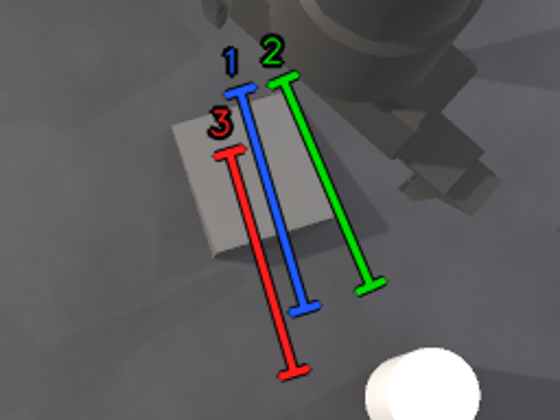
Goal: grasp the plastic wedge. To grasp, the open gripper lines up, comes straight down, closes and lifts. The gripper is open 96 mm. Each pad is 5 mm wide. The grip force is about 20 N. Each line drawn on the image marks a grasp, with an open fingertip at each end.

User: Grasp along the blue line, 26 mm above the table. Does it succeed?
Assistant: No.
